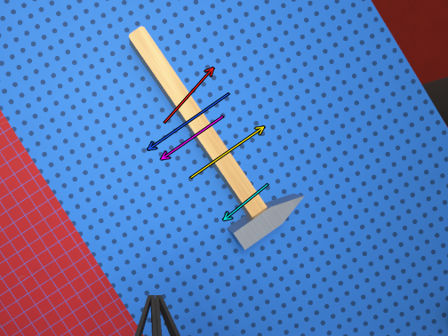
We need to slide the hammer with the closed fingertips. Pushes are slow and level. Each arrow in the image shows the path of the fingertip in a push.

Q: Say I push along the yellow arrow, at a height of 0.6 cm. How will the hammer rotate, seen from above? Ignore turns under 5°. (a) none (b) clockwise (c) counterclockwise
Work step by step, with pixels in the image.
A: The push goes from (191, 177) to (263, 127).
In the image, it goes mostly right.
The center of mass is at (250, 205).
The push's line passes above the center of mass.
Pushing right, above the center of mass, turns it clockwise.
Answer: b
